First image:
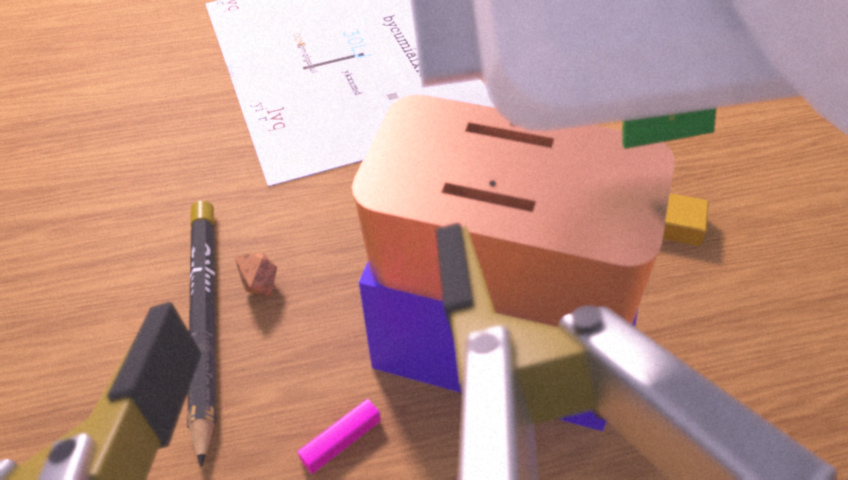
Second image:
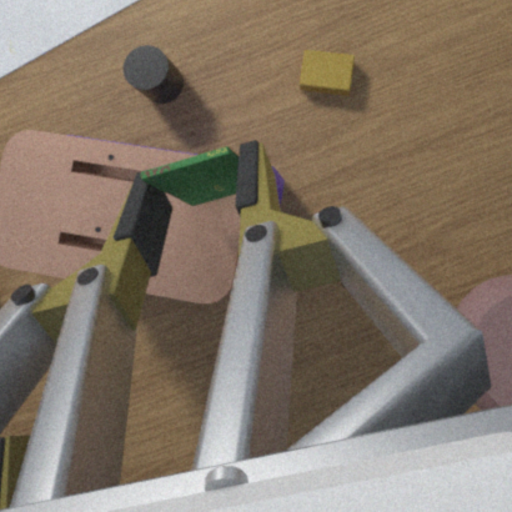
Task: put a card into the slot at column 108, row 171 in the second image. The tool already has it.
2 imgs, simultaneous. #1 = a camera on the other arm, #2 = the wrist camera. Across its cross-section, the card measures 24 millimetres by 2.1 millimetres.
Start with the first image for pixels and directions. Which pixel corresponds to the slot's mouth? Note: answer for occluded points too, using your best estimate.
(509, 134)
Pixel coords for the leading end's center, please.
(667, 139)
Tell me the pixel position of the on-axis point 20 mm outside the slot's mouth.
(511, 83)
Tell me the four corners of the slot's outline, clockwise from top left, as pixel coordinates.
(468, 121), (554, 138), (551, 148), (464, 131)
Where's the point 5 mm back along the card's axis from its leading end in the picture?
(668, 123)
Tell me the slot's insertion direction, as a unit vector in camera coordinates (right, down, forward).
[0.06, 0.58, 0.82]
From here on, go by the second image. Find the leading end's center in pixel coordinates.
(228, 193)
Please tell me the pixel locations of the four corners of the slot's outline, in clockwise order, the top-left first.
(73, 159), (147, 171), (144, 183), (70, 172)
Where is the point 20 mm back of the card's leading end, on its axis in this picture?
(202, 175)
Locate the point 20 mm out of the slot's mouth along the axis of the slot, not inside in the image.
(79, 170)
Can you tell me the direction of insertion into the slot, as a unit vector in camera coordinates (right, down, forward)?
[0.10, 0.09, 0.99]
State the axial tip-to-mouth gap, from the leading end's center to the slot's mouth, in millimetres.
9.9
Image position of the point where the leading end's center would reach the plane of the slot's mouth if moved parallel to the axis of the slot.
(235, 192)
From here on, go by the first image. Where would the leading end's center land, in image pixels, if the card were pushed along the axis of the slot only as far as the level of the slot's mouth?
(660, 164)
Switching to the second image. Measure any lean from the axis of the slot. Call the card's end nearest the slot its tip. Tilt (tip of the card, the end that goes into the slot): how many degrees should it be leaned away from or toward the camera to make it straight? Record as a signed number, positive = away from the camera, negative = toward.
9°
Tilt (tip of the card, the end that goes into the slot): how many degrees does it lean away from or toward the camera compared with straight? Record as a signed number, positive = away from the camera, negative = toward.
-9°
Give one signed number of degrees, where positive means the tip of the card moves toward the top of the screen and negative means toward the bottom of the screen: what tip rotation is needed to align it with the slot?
14
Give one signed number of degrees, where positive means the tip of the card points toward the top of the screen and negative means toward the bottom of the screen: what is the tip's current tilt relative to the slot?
-14
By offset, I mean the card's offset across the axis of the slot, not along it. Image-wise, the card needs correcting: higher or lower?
Higher
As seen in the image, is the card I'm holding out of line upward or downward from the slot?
downward
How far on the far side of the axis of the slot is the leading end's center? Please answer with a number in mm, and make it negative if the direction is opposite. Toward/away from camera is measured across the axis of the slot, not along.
-42.7
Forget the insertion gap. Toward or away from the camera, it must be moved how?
Away from the camera
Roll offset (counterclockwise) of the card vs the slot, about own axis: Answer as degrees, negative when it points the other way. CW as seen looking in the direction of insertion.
+23
